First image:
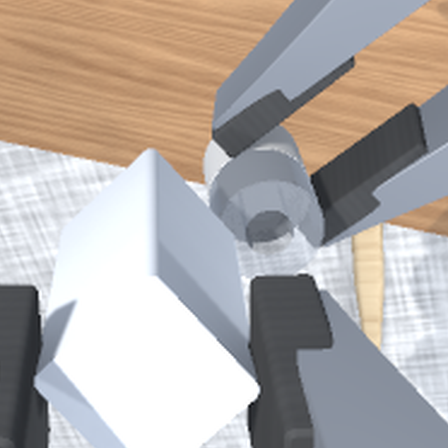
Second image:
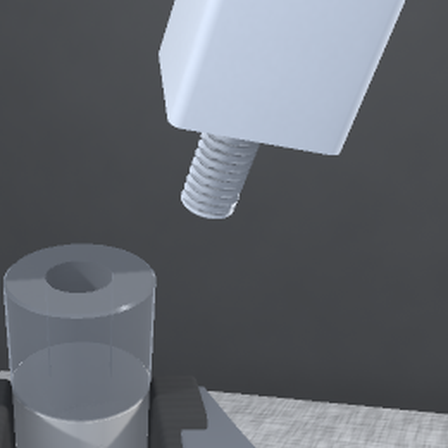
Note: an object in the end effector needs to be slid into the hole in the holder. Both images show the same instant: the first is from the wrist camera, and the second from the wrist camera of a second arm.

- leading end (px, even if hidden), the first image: [147, 222]
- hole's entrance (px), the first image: [269, 232]
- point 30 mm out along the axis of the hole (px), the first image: [290, 311]
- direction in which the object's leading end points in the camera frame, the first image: [0.04, -0.28, 0.96]
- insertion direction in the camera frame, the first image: [0.02, -0.52, 0.85]
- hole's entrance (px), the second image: [79, 276]
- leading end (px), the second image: [206, 204]
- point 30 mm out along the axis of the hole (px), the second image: [75, 29]
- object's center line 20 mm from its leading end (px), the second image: [257, 65]
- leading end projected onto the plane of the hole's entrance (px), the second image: [204, 228]
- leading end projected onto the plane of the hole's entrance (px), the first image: [147, 213]
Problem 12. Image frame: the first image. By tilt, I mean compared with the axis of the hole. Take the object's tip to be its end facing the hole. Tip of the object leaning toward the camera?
No
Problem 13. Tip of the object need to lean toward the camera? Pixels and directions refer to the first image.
Yes
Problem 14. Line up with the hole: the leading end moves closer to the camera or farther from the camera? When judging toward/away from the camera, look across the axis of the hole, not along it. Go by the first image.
farther
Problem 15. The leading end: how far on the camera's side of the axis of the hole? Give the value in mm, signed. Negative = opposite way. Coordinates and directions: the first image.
7.9
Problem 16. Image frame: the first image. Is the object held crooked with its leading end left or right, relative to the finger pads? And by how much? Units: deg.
right, 1°
